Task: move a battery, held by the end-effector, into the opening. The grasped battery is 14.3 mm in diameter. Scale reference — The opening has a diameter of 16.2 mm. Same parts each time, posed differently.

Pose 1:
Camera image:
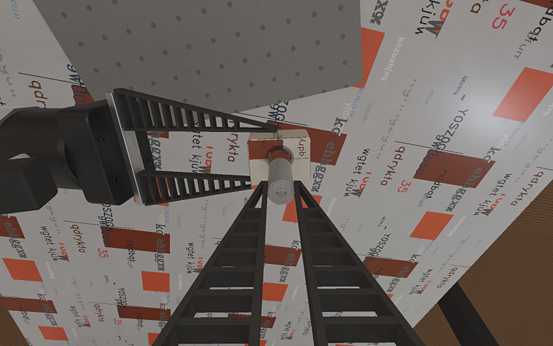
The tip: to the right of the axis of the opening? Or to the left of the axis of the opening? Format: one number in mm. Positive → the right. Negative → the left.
0

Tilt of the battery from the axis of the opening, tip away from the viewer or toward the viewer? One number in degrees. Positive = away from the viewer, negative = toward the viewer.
0

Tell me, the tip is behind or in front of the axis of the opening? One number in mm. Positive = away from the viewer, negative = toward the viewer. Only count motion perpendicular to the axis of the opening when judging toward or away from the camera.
0

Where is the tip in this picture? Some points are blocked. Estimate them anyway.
(279, 158)

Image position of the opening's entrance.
(279, 158)

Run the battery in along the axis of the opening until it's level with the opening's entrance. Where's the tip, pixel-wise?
(279, 158)

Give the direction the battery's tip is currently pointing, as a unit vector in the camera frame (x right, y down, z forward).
[0.00, -0.40, 0.91]

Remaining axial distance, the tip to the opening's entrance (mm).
0 mm

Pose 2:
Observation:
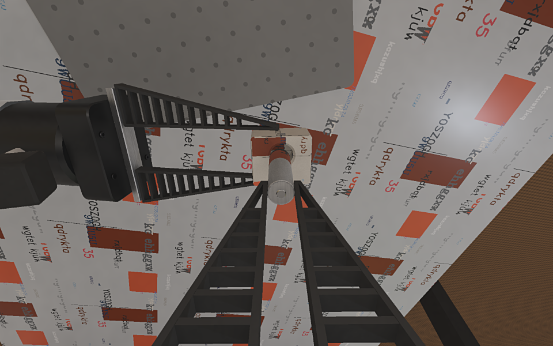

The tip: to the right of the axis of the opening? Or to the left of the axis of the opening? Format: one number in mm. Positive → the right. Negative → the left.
-2

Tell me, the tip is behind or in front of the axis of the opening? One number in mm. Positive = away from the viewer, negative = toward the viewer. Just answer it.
0

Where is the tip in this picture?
(279, 158)

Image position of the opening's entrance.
(281, 155)

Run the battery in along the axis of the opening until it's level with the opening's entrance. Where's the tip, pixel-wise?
(279, 155)

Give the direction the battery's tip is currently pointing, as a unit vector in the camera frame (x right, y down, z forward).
[0.00, -0.40, 0.91]

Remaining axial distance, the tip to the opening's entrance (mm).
6 mm

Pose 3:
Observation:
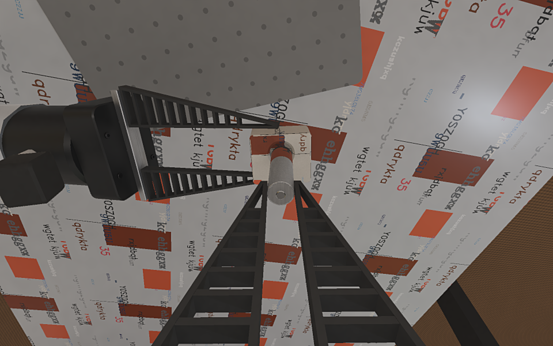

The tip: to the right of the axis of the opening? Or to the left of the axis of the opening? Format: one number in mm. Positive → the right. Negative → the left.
0

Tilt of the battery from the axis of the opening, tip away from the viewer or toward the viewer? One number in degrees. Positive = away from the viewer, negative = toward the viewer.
-3

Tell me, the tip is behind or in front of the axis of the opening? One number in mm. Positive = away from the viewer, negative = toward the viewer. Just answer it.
-1

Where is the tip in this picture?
(281, 155)

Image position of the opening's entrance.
(281, 153)

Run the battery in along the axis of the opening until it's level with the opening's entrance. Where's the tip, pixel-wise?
(281, 152)

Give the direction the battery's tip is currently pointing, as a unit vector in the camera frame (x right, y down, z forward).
[0.03, -0.45, 0.89]

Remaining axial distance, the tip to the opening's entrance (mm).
6 mm

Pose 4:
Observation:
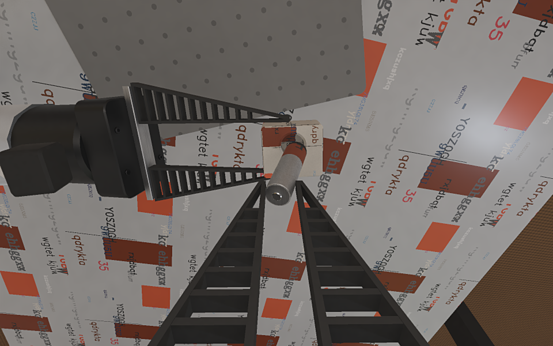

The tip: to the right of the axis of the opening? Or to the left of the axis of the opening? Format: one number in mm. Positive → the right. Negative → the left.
2

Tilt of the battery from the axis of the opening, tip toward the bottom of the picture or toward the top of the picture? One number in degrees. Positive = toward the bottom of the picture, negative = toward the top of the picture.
-13

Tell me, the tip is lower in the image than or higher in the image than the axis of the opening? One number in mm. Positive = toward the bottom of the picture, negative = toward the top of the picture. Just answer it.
1

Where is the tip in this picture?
(296, 151)

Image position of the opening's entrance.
(292, 145)

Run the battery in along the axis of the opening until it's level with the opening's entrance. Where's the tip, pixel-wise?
(295, 148)

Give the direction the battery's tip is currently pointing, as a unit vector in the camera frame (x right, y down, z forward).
[0.26, -0.53, 0.81]

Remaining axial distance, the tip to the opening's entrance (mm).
Can't tell exactly when looking along the axis: roughly 0 to 14 mm. A side view would settle it.

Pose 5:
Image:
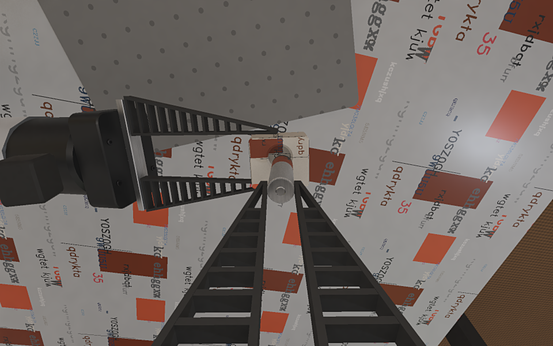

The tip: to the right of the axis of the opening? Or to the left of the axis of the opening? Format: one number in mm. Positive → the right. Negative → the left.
2

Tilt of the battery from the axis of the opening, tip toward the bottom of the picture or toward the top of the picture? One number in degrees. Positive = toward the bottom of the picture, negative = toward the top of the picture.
0

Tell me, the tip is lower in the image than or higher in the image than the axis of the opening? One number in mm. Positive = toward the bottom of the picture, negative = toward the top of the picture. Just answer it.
4

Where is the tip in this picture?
(282, 165)

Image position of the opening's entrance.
(279, 157)

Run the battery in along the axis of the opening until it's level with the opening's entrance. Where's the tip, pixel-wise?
(282, 162)

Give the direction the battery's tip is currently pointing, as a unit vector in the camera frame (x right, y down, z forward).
[0.04, -0.29, 0.96]

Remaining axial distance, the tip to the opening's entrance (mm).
Can't tell exactly when looking along the axis: roughly 0 to 14 mm. A side view would settle it.

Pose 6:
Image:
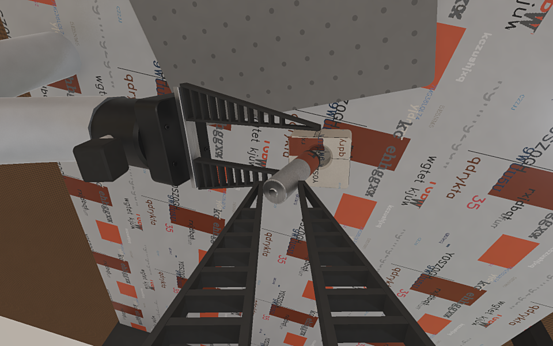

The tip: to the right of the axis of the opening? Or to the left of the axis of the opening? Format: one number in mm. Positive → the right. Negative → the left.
-5

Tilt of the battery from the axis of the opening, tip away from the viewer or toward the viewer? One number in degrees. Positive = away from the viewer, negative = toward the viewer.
-4

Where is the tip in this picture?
(310, 160)

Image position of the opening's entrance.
(318, 157)

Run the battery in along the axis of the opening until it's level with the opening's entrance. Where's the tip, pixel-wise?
(311, 156)

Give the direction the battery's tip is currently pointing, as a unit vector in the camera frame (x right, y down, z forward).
[0.48, -0.37, 0.80]

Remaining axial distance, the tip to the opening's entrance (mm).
8 mm

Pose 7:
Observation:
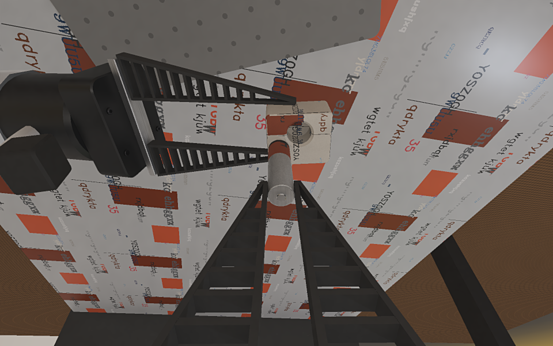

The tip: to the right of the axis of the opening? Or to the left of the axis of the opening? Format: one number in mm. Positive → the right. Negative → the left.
-14

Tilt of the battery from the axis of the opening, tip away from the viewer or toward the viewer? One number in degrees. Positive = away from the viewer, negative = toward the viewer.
0

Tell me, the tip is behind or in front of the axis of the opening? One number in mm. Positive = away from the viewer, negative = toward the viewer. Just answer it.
9

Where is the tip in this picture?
(278, 149)

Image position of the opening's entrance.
(299, 134)

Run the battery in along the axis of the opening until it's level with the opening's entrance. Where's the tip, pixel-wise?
(278, 148)

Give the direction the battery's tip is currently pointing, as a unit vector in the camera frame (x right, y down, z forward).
[-0.02, -0.56, 0.83]

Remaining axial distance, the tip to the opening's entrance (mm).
1 mm

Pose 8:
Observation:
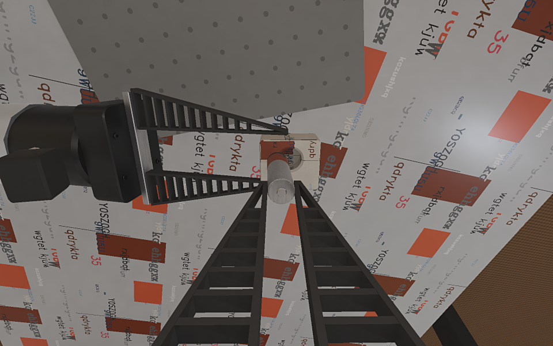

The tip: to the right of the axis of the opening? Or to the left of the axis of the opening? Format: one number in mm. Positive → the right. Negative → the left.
-9

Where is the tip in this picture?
(277, 162)

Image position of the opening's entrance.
(290, 159)

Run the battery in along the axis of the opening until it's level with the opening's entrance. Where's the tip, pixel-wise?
(277, 159)

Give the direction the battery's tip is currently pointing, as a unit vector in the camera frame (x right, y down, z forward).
[-0.04, -0.34, 0.94]

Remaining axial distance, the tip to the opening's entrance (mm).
5 mm
